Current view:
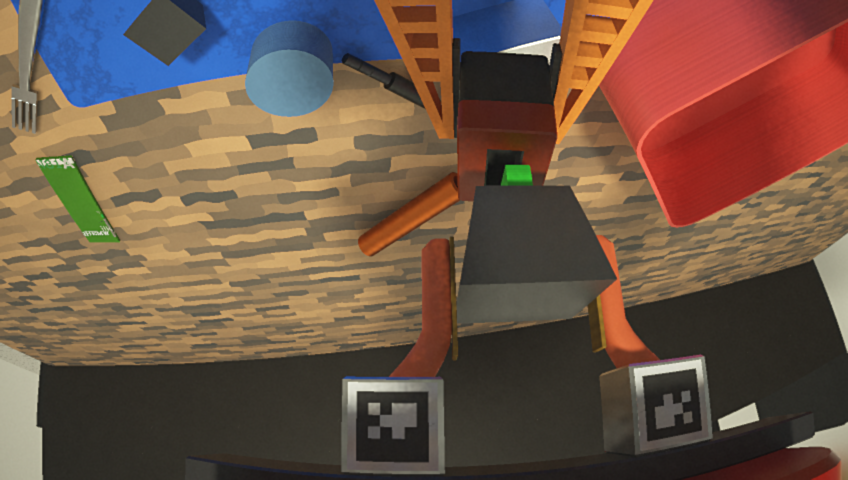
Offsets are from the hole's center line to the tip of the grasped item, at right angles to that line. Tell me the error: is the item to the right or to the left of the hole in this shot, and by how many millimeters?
To the right, 2 millimeters

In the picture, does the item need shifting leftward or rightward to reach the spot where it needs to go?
It needs shifting leftward.

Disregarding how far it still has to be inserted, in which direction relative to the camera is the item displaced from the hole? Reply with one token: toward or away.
away

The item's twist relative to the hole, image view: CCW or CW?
CW

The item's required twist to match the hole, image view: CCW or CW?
CCW

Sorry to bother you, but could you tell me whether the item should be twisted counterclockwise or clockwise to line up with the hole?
Counterclockwise

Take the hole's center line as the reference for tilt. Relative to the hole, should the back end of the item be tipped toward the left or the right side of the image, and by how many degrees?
Toward the left side, 5.4 degrees
